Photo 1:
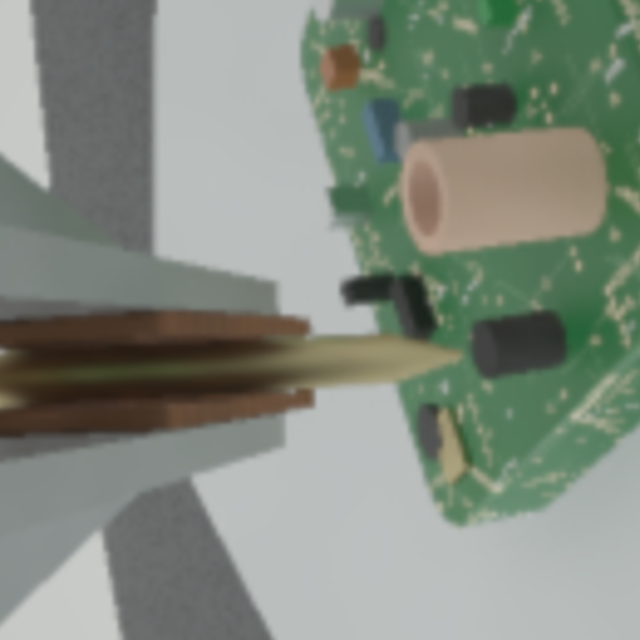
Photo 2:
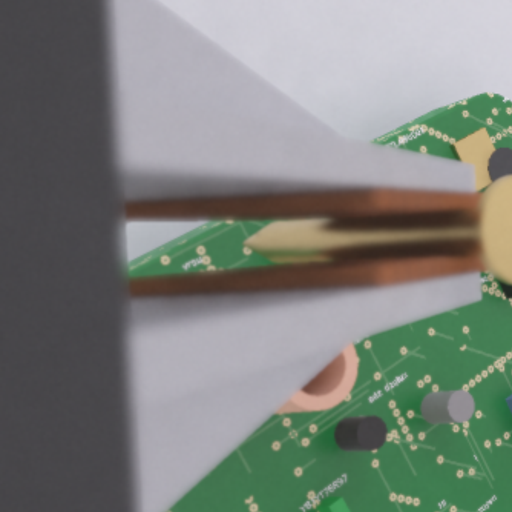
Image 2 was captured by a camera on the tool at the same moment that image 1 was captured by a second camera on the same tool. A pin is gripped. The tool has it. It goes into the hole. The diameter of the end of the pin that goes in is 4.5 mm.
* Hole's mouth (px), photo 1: (424, 197)
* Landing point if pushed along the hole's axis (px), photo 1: (485, 350)
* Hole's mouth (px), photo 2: (318, 365)

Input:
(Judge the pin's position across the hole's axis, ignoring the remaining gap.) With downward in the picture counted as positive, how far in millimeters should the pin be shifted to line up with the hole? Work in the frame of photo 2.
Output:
+16 mm
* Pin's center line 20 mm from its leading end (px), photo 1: (239, 366)

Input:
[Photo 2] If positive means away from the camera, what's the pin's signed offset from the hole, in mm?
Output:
-7 mm
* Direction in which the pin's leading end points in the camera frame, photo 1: [0.90, -0.05, 0.43]
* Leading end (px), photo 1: (460, 354)
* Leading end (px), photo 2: (245, 243)

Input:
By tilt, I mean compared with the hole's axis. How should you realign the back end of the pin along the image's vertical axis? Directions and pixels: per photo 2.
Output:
Tilt it up

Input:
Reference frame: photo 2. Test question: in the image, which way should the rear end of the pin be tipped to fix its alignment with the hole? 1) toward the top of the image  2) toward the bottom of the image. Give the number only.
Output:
1
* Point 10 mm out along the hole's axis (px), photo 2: (363, 359)

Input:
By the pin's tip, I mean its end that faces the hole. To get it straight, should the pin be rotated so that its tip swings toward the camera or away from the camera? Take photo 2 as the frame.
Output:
Away from the camera
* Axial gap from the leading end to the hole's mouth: 3 mm
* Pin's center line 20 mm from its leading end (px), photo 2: (350, 238)
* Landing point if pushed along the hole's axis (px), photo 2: (235, 246)
